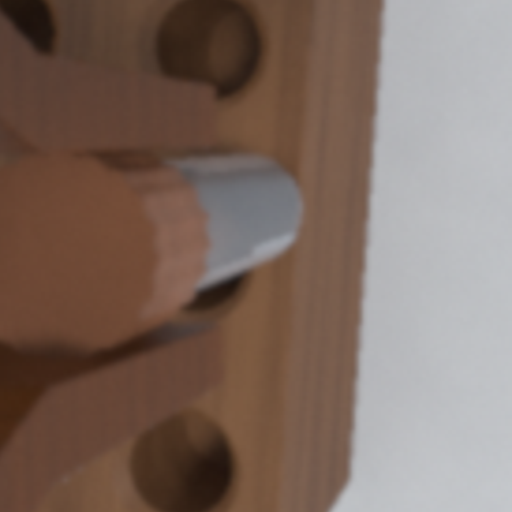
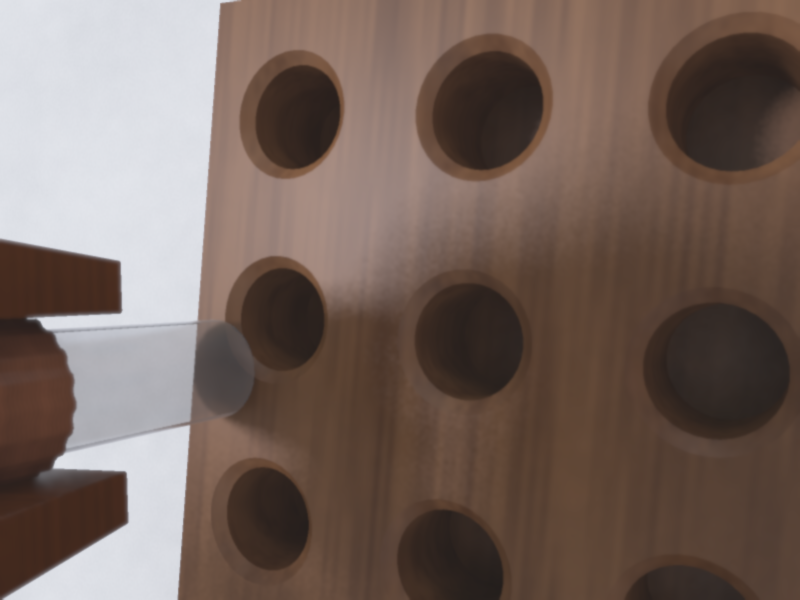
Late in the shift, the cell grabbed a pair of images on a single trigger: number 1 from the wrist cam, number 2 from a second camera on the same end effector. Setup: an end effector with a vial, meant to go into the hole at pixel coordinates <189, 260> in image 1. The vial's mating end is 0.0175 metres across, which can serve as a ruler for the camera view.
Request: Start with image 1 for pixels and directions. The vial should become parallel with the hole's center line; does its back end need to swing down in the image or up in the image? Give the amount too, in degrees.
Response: Down, 1°

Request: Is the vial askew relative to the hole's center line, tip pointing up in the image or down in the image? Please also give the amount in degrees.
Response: Down, 1°

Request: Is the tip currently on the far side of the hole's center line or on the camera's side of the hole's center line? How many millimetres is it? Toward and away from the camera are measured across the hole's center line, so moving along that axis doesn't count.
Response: Camera's side, 14 mm

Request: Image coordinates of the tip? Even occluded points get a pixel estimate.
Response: (251, 208)

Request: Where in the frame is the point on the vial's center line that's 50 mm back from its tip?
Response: (65, 253)

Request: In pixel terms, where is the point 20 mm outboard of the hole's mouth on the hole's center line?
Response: (124, 285)

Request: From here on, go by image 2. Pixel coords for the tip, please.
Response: (219, 368)

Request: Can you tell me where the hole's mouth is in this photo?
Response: (274, 319)

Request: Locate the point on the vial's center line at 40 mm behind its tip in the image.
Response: (15, 396)

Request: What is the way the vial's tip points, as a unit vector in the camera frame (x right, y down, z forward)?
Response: [0.47, -0.02, 0.88]

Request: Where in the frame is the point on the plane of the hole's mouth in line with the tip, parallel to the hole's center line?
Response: (224, 367)

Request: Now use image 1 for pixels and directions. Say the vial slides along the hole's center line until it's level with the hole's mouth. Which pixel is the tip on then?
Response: (254, 207)
